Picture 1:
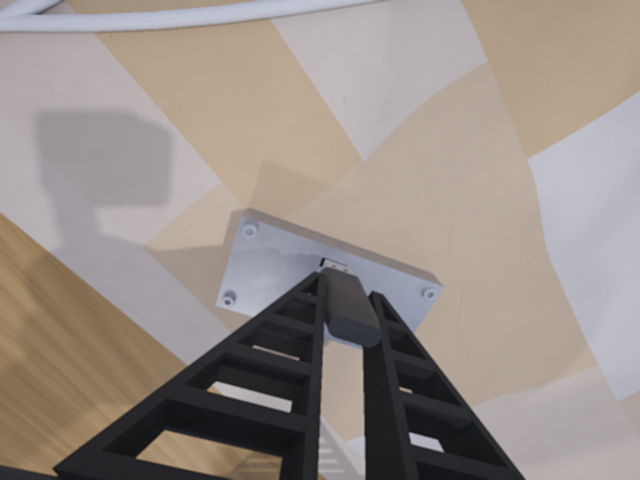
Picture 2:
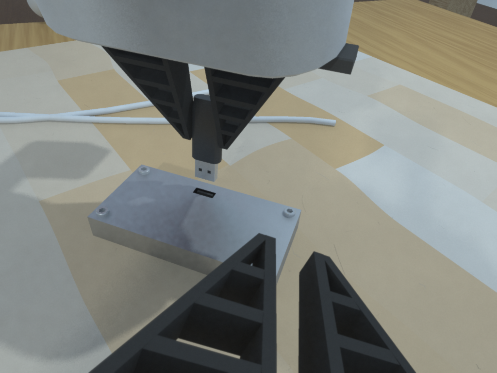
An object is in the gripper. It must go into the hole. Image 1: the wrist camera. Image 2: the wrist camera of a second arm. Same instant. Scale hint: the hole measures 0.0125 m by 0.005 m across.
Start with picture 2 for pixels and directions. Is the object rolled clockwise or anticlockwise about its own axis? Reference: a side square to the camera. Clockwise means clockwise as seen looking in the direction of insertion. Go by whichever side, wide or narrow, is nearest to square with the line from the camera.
Clockwise
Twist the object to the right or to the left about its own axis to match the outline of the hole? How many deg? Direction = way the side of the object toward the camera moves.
0°
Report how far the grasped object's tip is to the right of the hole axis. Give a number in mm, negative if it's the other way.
1.2
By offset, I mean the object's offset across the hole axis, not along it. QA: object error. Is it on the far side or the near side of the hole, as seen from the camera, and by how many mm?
Far side, 3.3 mm
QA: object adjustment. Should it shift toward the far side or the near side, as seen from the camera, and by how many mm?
Near side, 3.3 mm
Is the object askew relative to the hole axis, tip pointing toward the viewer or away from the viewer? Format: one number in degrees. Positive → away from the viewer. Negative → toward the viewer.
-6
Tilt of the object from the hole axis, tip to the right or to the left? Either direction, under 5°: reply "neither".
neither
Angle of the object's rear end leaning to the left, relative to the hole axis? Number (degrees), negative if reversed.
-2
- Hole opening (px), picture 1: (333, 265)
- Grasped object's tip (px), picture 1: (336, 267)
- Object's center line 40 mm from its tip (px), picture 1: (350, 318)
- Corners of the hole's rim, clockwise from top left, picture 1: (322, 257), (347, 265), (343, 274), (318, 266)
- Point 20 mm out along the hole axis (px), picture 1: (336, 289)
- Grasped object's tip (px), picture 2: (206, 177)
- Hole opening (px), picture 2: (204, 192)
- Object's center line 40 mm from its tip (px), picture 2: (208, 110)
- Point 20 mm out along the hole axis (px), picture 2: (203, 164)
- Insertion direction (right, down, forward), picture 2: [-0.06, 0.77, 0.64]
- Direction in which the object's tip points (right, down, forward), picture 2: [-0.09, 0.83, 0.55]
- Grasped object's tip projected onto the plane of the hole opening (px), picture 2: (206, 189)
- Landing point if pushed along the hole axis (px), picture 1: (335, 259)
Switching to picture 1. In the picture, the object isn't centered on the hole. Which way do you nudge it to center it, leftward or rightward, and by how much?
Leftward, 1.3 mm
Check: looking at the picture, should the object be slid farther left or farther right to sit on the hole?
Farther left
